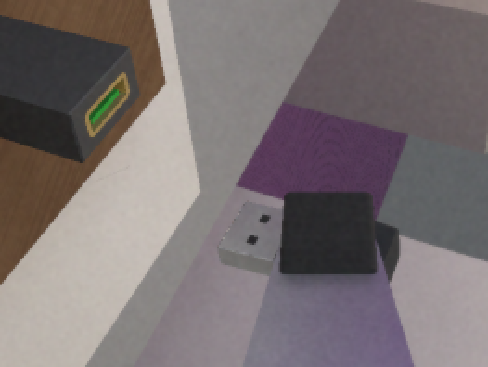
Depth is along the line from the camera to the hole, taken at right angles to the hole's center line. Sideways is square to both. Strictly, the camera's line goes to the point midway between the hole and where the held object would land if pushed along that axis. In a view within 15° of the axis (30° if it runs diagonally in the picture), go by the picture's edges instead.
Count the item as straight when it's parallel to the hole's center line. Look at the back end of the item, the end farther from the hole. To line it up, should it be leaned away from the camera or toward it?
Away
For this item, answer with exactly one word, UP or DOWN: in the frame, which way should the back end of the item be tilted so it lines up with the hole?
DOWN
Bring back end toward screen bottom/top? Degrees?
Toward screen bottom, 4°
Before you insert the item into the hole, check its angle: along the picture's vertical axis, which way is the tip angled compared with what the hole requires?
Down
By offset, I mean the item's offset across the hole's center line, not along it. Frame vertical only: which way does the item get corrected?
Toward the top
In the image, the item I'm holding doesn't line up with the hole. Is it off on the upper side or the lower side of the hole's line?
lower
